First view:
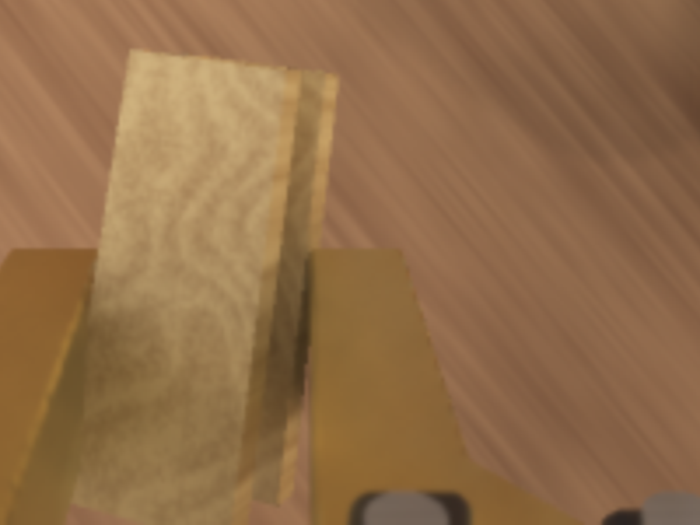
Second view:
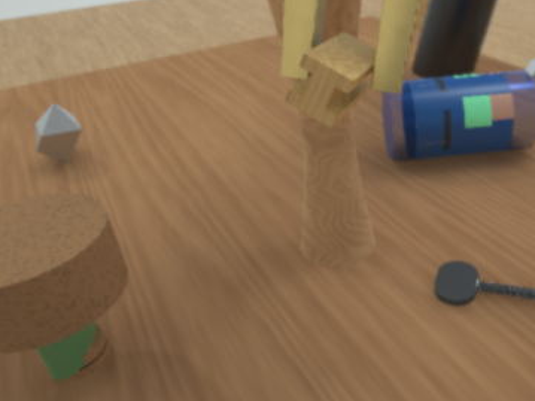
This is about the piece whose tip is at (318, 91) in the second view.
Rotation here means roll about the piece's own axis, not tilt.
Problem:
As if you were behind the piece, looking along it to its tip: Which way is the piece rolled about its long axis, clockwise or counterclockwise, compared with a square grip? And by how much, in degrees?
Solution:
19° counterclockwise
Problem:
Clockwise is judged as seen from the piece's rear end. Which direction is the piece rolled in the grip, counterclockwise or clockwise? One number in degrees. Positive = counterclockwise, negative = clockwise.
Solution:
+19
